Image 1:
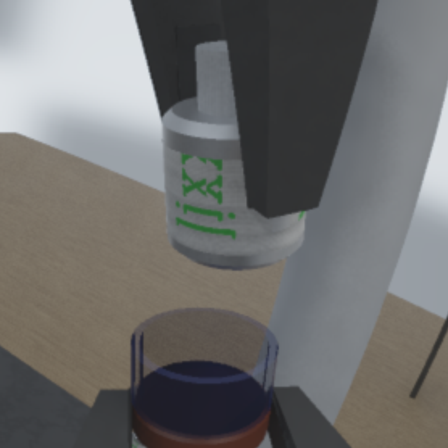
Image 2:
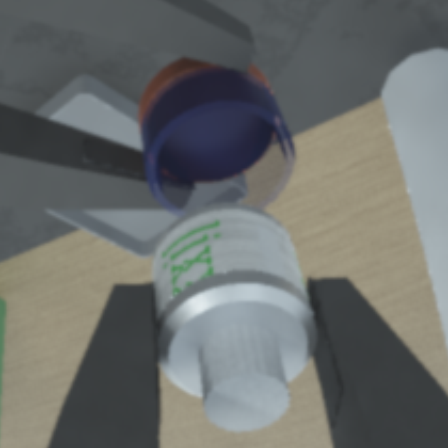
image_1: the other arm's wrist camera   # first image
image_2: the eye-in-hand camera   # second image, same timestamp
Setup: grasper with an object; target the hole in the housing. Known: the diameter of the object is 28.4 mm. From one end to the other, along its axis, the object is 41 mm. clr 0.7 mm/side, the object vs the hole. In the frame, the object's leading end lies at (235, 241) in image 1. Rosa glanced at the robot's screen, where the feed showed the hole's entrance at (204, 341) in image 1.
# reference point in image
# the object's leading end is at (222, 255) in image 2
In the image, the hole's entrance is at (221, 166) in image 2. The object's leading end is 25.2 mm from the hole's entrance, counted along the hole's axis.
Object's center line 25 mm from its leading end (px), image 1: (235, 125)
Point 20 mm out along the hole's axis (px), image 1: (209, 260)
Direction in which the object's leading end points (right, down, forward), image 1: [0.07, 0.87, 0.49]
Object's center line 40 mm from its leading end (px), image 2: (246, 400)
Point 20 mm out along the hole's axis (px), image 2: (237, 222)
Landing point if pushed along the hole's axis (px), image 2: (204, 181)
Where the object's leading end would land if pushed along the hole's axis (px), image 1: (228, 346)

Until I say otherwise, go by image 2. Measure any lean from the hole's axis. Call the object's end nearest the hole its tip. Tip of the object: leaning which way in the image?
Right

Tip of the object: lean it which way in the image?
Left

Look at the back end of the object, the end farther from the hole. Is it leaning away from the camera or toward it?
Toward it

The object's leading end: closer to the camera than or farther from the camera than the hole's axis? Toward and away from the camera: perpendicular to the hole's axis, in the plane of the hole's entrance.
Farther

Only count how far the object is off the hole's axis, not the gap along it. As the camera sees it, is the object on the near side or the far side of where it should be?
the far side

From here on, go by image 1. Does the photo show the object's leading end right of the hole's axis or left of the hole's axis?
Right

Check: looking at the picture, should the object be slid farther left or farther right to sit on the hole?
Farther left
